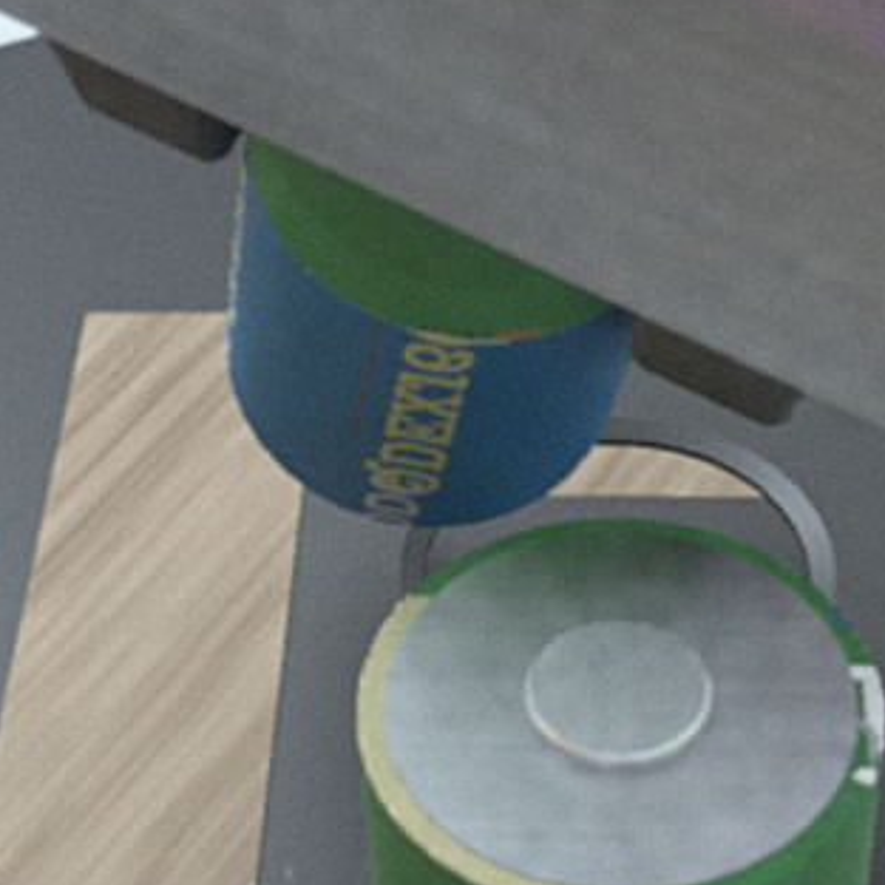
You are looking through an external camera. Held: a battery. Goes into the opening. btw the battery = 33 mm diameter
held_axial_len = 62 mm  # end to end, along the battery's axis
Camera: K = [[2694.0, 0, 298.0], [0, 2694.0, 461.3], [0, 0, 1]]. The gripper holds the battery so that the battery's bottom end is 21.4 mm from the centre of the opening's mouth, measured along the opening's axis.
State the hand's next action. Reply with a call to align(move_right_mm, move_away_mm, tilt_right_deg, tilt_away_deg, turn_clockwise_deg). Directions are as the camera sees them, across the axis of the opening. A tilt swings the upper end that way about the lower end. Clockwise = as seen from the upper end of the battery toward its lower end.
align(15.9, -5.1, -9, 20, 0)

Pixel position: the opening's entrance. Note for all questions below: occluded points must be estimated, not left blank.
(615,566)

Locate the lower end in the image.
(422,350)

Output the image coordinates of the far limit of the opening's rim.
(607,432)

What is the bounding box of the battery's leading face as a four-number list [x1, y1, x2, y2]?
[225, 181, 616, 530]

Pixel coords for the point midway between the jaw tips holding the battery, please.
(474,156)

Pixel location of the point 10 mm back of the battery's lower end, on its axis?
(436,291)

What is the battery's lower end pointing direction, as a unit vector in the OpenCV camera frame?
[-0.07, 0.43, 0.90]

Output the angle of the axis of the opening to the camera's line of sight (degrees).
43

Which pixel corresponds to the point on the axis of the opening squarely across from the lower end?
(616,385)

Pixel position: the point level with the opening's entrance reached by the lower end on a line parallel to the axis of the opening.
(433,529)
